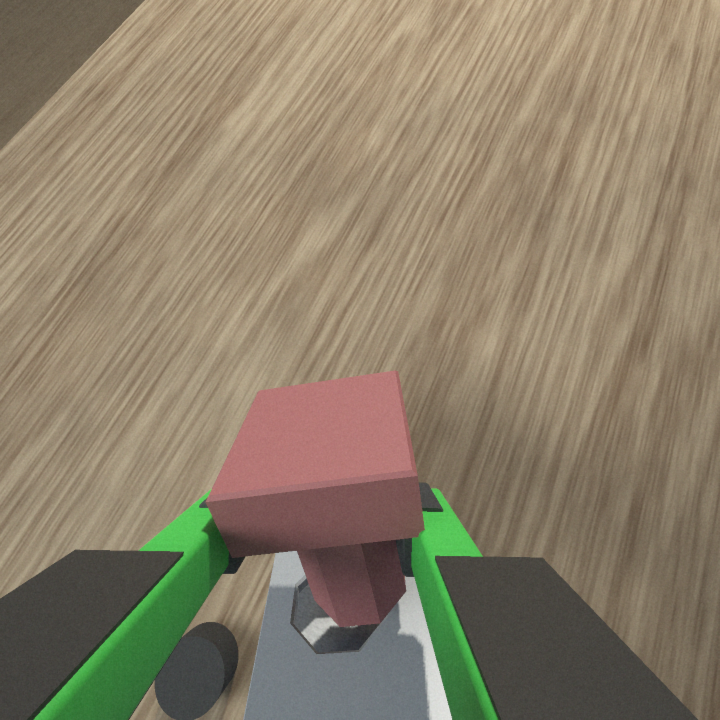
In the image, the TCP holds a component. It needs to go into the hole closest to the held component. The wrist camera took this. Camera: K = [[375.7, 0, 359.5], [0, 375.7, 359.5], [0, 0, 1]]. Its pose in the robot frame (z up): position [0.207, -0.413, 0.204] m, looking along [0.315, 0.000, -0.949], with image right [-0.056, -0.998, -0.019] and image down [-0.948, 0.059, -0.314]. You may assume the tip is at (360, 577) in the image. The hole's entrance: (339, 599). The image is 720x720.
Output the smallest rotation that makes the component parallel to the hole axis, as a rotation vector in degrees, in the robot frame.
[5, 0, -5]
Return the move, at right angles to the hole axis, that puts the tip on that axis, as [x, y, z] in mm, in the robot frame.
[-0.4, 8.5, 0.5]
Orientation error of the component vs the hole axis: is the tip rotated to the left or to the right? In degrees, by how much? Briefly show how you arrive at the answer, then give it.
Tip at (360, 577)
50 mm back along its center line: (333, 474)
If it were straight, that would be at (351, 472)
The difference has a component of 18.5 px to the left
At about 3.28 px/mm, that's 18.5 / 3.28 = 5.6 mm
Its back end leans asin(5.6 / 50) = 6° that way, so its tip points to the right
So: right, 6°
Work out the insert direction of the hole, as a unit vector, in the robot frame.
[-0.71, 0.00, -0.70]
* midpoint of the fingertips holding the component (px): (327, 510)
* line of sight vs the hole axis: 32°
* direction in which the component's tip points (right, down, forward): [0.17, 0.88, 0.44]
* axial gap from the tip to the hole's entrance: 11.5 mm
